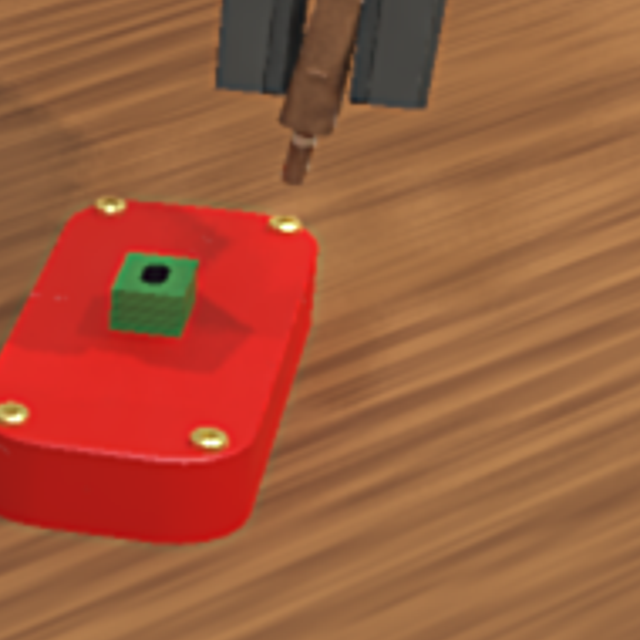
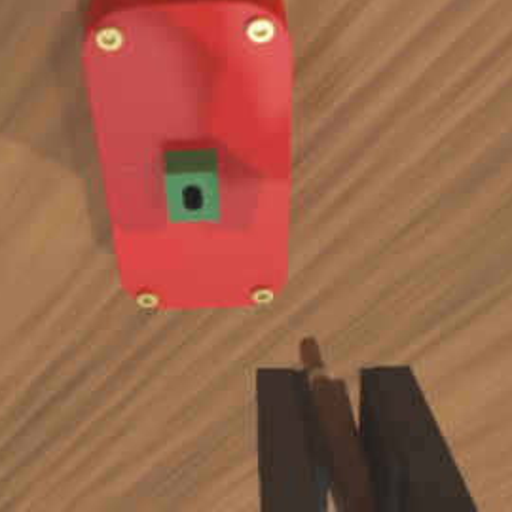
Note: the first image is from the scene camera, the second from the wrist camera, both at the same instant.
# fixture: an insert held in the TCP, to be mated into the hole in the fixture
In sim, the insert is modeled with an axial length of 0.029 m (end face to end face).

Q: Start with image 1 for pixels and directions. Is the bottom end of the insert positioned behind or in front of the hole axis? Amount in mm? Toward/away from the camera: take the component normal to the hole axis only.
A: 16 mm in front
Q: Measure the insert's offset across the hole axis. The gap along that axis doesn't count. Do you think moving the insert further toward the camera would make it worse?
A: Yes
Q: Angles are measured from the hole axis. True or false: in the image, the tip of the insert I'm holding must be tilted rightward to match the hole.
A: True
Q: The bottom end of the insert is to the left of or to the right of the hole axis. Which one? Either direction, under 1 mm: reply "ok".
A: Right
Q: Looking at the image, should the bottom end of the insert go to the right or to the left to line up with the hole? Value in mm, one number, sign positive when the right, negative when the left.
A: -17
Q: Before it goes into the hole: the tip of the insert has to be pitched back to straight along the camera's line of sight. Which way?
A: Toward the lens
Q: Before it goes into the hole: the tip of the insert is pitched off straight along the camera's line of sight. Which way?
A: Away from the lens
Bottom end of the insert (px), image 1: (293, 174)
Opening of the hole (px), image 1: (155, 274)
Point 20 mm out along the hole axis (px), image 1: (164, 137)
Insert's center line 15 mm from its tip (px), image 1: (321, 71)
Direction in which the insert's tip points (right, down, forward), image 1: [-0.10, 0.80, 0.59]
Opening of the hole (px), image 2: (192, 198)
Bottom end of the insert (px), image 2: (307, 345)
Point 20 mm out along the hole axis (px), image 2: (194, 288)
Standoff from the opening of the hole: 22 mm
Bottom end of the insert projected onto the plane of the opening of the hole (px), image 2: (292, 243)
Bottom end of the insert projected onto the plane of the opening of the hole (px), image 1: (280, 331)
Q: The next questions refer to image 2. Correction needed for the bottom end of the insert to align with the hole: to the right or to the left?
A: Left
